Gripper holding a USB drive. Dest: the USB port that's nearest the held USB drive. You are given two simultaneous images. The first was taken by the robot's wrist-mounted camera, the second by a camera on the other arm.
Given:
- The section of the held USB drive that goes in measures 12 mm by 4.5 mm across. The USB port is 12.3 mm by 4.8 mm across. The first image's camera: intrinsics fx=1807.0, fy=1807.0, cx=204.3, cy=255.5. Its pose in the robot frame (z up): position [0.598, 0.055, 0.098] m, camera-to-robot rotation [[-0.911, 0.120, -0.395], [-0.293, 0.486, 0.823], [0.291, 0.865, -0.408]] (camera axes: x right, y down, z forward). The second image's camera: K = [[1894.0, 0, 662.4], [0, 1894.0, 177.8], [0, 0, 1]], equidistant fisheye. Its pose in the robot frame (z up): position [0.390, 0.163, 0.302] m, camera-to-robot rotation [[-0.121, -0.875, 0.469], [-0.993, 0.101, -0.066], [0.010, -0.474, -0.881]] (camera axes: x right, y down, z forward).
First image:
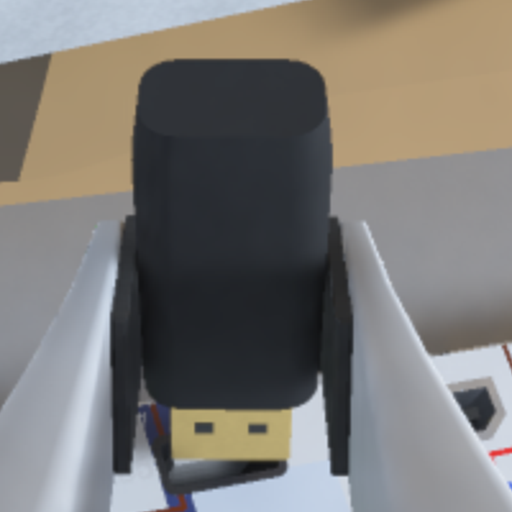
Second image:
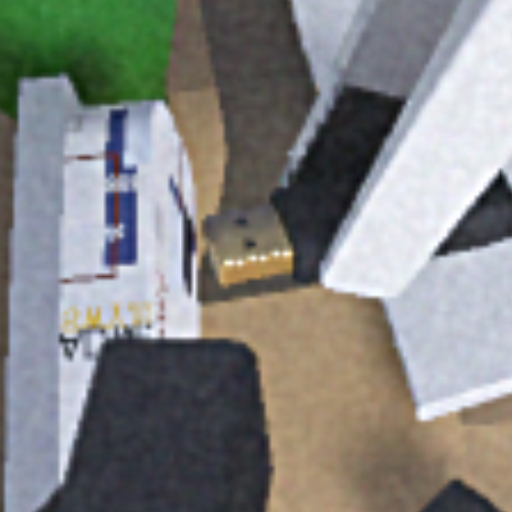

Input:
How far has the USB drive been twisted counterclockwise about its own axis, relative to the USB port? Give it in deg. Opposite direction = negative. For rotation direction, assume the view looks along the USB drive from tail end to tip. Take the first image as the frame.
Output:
-20

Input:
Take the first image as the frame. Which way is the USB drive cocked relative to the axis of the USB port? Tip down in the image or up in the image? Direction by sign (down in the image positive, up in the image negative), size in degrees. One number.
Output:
10

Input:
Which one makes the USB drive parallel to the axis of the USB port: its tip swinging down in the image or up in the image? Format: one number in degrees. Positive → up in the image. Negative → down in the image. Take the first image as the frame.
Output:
10

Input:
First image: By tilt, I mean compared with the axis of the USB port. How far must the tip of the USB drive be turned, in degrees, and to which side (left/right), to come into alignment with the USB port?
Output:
17 degrees, left

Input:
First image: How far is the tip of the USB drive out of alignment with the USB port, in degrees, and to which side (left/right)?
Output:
17 degrees, right

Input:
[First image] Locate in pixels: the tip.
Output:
[231, 442]

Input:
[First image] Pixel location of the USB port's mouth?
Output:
[220, 456]

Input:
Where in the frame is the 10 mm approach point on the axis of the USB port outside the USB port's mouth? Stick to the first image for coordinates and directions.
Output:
[250, 416]

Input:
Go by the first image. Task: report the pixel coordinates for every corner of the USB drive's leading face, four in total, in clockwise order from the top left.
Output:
[172, 424], [289, 424], [290, 461], [171, 460]

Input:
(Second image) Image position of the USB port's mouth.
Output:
[188, 252]

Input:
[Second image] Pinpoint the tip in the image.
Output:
[210, 250]

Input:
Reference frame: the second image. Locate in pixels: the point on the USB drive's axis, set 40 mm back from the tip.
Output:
[449, 204]

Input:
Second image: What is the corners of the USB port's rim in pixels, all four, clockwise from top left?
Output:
[184, 211], [191, 225], [191, 295], [185, 281]

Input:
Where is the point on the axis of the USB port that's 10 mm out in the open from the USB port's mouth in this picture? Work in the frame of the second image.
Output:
[250, 246]

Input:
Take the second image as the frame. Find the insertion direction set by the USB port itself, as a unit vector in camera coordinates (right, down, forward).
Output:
[-0.99, 0.10, -0.07]

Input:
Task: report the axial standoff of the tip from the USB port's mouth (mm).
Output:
3.7 mm

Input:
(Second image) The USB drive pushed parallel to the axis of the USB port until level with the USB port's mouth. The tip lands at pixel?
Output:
[188, 252]

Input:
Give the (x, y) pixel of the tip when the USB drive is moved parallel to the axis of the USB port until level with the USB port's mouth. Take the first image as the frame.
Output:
[220, 456]

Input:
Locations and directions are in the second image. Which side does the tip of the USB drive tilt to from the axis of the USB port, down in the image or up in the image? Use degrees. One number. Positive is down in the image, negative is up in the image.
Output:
5

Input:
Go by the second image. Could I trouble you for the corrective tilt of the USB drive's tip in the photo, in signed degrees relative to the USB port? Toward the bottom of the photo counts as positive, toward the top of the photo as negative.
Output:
-5°
